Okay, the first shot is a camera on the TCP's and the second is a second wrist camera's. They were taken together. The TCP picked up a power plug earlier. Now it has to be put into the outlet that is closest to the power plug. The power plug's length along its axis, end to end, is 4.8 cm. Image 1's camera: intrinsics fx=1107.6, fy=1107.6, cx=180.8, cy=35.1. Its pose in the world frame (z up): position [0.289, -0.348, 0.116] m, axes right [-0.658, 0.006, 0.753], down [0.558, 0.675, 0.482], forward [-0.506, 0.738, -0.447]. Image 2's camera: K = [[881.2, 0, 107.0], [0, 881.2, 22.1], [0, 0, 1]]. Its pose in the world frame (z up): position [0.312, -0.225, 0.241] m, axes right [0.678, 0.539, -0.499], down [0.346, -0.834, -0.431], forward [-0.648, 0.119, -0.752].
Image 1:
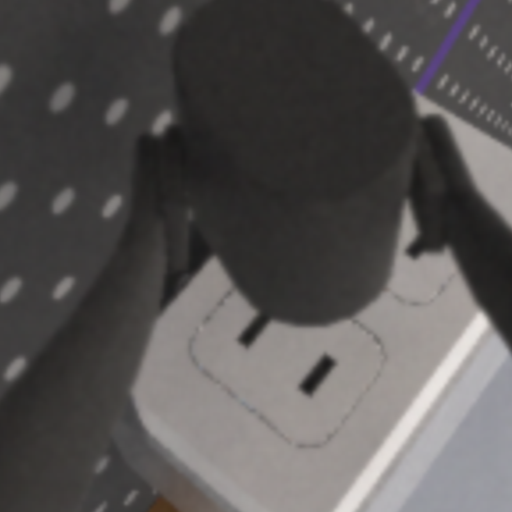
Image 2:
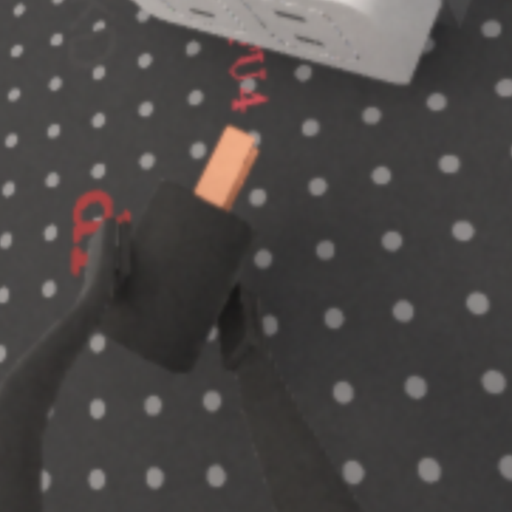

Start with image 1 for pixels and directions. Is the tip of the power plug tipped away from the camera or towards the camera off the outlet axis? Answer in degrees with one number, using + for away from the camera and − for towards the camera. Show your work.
Tip at x=288, y=276
30 mm back along its center line: x=290, y=167
If it were straight, that would be at x=282, y=175
The difference has a component of 8.1 px away from the camera
At about 7.2 px/mm, that's 8.1 / 7.2 = 1.1 mm
Its rear end leans asin(1.1 / 30) = 2° that way, so its tip points towards the camera
=> -2
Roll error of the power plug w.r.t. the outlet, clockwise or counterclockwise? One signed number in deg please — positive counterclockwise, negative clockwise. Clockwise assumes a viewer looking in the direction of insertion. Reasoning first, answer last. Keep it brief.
Across its tip, its midline runs from x=270, y=286 to x=307, y=266
Matched to the outlet, that would run from x=275, y=292 to x=302, y=260
So it's rolled about 21° clockwise
=> -21
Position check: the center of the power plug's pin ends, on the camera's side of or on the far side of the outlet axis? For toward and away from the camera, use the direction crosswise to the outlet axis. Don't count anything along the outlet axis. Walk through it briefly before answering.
Image 1: tip at x=288, y=276, outlet at x=286, y=351
Image 2: tip at x=244, y=137, outlet at x=299, y=28
Let g be the gap along the axis, d the offset away from image 1's camera, and s the offset to the right in image 1
s ≈ 1.2 mm
In image 1 it looks 10.3 mm out along the axis: 0.34 g + 0.94 d - 0.01 s = 10.3
In image 2 it looks 26.2 mm out along the axis: 0.96 g + 0.28 d - 0.1 s = 26.2
Solving: g = 27.1 mm, d = 1.2 mm
=> far side
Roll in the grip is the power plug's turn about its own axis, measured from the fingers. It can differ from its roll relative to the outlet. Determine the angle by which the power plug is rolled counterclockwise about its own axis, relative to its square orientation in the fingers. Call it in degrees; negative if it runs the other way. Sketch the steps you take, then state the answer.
Across its tip, its midline runs from x=270, y=286 to x=307, y=266
Square in the fingers, that would run from x=267, y=277 to x=310, y=275
So it's rolled about 26° counterclockwise
=> 26
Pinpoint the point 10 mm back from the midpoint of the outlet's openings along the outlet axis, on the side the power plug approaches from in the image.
x=284, y=328
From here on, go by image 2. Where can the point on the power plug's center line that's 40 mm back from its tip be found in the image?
x=158, y=309
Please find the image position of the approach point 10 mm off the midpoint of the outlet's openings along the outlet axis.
x=282, y=69
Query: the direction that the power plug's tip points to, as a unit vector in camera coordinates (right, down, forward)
[0.47, -0.86, 0.18]
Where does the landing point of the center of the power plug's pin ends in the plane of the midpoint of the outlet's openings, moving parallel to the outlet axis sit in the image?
x=293, y=26
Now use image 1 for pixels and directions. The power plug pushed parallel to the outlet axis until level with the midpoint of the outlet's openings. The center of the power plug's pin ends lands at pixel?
x=293, y=344
